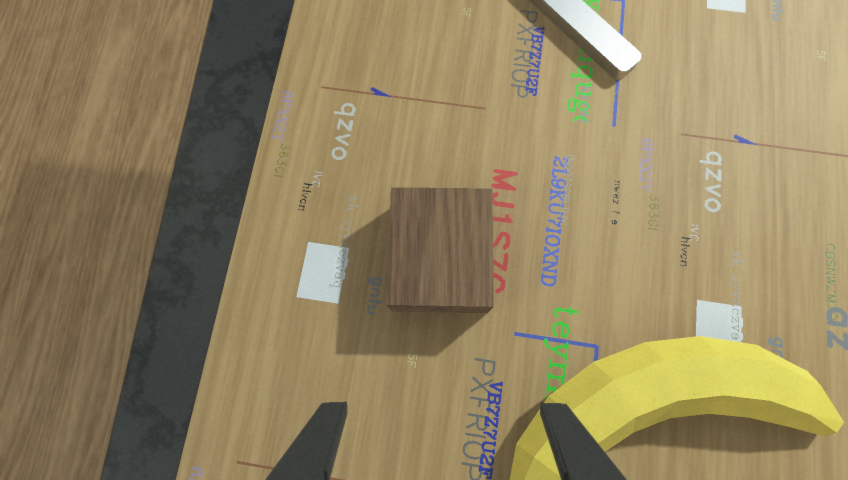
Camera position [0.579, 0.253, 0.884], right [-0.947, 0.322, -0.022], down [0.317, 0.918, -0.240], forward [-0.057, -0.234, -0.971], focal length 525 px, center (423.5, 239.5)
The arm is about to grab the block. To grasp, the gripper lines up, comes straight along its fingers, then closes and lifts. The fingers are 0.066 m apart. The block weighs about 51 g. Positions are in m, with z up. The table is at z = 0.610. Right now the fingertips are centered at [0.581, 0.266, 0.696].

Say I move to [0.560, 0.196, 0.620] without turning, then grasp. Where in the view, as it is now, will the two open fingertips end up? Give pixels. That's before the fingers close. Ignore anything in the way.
[372, 248] and [499, 248]

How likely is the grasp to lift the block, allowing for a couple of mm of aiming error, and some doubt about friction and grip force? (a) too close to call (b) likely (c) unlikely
b

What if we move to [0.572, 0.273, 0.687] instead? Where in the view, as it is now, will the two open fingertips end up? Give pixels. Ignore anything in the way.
[382, 416] and [567, 417]

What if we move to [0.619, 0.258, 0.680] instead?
[250, 416] and [427, 417]
